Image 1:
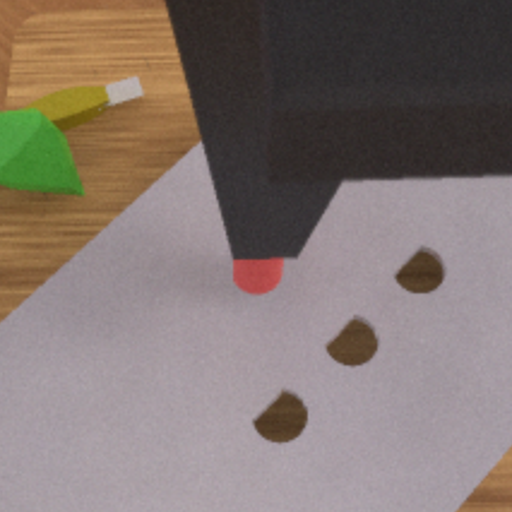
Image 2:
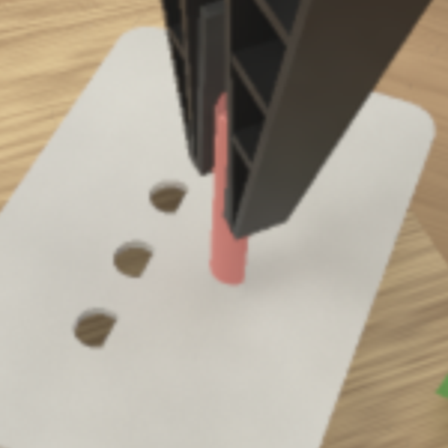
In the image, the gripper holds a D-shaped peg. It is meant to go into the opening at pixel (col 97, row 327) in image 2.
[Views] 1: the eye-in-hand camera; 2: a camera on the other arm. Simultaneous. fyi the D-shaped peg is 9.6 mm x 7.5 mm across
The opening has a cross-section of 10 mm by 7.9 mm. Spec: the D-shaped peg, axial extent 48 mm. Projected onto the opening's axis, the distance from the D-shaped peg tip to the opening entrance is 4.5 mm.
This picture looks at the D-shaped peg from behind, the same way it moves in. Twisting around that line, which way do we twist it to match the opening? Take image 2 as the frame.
Clockwise.
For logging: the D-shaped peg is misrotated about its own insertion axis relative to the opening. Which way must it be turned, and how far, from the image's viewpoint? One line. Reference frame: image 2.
clockwise 16 degrees
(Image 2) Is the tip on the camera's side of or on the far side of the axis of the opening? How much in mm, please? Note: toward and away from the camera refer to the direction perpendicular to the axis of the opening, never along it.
13 mm to the far side
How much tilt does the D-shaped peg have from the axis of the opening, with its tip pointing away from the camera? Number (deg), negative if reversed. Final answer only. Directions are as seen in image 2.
3
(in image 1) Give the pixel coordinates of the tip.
(256, 271)
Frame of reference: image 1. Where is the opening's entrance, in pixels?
(418, 269)
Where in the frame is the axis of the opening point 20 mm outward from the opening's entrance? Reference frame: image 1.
(432, 223)
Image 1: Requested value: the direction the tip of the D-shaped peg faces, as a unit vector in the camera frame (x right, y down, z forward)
[0.01, 0.49, 0.87]
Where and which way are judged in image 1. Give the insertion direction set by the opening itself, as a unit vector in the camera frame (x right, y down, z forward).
[0.05, 0.45, 0.89]
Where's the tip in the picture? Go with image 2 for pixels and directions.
(232, 266)
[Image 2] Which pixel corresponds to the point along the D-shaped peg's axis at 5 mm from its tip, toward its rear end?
(233, 252)
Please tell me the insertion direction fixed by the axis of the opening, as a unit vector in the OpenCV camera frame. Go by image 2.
[-0.02, 0.54, 0.84]
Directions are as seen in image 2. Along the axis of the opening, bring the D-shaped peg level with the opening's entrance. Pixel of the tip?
(230, 279)
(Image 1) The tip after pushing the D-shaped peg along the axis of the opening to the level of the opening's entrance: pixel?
(257, 280)
